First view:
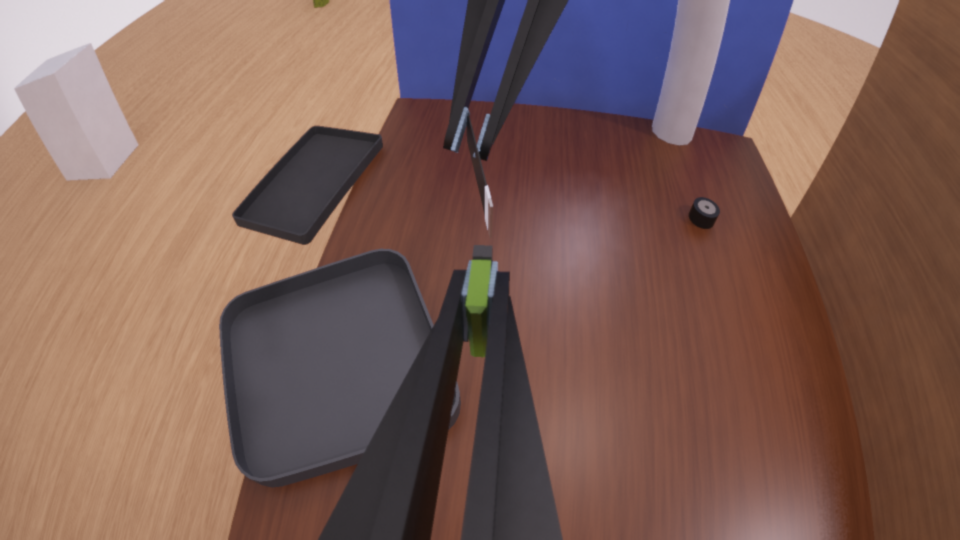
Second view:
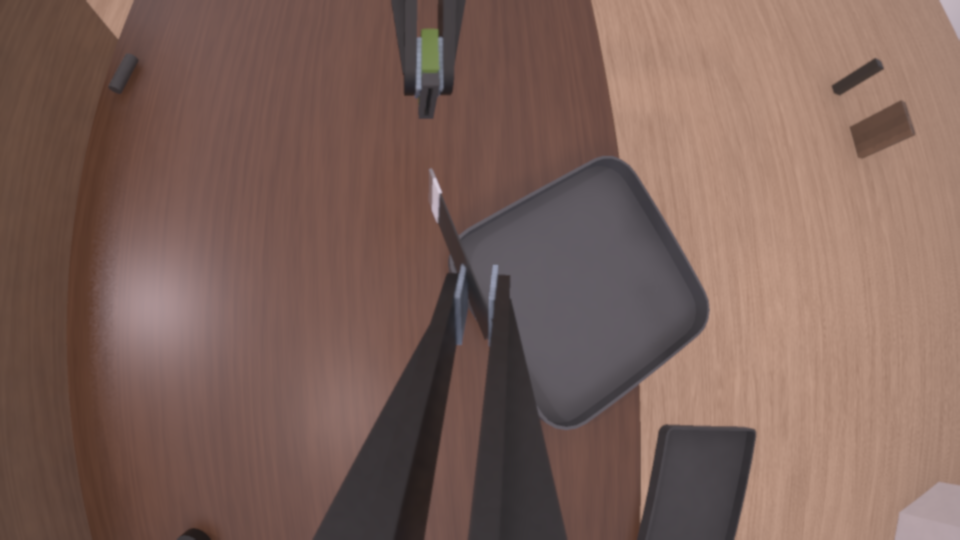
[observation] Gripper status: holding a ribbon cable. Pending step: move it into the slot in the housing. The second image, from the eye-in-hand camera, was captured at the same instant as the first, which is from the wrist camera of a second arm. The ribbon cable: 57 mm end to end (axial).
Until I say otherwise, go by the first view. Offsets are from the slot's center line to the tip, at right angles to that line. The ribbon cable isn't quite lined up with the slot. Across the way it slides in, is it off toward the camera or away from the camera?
away
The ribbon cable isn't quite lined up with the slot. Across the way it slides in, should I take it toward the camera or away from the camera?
toward
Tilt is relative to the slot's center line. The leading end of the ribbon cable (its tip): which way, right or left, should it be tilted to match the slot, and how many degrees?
Left, 17°
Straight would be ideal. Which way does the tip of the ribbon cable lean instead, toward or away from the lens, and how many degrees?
Away from the lens, 13°
